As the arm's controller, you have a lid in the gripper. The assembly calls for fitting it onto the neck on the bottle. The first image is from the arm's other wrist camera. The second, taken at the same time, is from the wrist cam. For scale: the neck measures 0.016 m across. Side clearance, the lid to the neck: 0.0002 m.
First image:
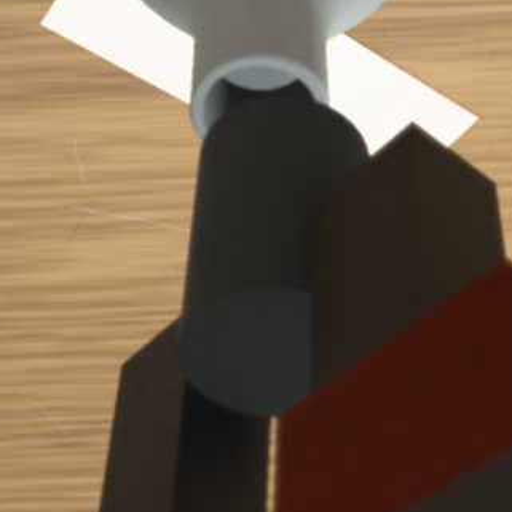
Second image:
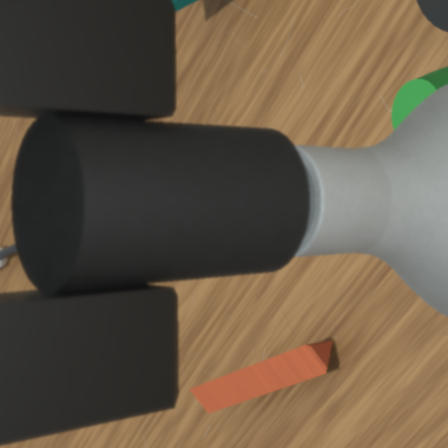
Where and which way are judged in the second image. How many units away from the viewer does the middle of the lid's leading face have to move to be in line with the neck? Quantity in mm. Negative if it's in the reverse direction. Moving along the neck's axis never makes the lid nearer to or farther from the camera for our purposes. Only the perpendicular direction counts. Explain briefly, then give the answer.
The second image: leading end at x=266, y=200, neck at x=285, y=200
The first image: leading end at x=285, y=163, neck at x=260, y=113
Let g be the gap along the axis, d the offset away from the second image's camera, and s the offset downward in the second image
s ≈ -0.1 mm
In the second image it looks 2.3 mm out along the axis: 0.79 g + 0.62 d = 2.3
In the first image it looks 5.4 mm out along the axis: 0.63 g - 0.49 d + 0.6 s = 5.4
Solving: g = 5.8 mm, d = -3.7 mm
Answer: 3.7
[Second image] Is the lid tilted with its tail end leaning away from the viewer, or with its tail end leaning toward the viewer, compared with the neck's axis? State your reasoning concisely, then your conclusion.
If it were straight, the lid would be seen about 53° from end-on
It's seen about 55° from end-on
Its tail end leans 55 - 53 = 2° away from the viewer, so its leading end points toward the viewer
Answer: Away
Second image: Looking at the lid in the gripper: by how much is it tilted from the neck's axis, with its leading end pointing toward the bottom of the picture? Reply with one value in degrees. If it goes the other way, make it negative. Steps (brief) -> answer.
Leading end at x=266, y=200
20 mm back along its center line: x=118, y=202
If it were straight, that would be at x=122, y=200
The difference has a component of 1.8 px toward the bottom of the picture
At about 8.75 px/mm, that's 1.8 / 8.75 = 0.2 mm
Its tail end leans asin(0.2 / 20) = 1° that way, so its leading end points toward the top of the picture
Answer: -1
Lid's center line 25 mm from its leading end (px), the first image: x=278, y=333
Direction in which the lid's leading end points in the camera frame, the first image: [0.00, -0.76, 0.65]
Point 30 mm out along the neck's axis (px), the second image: x=70, y=201
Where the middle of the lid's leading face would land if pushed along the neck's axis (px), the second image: x=301, y=200
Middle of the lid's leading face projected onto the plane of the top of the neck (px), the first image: x=284, y=129
